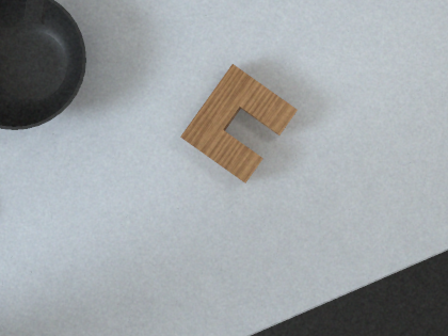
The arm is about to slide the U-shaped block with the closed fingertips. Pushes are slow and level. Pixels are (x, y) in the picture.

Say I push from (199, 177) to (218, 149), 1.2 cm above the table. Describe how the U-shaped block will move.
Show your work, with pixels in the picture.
In the picture, it goes mostly up.
The center of mass is at (236, 122).
The push's line passes through the center of mass.
Pushing up, through the center of mass, slides it with almost no turn.
Answer: It slides along with almost no turn.
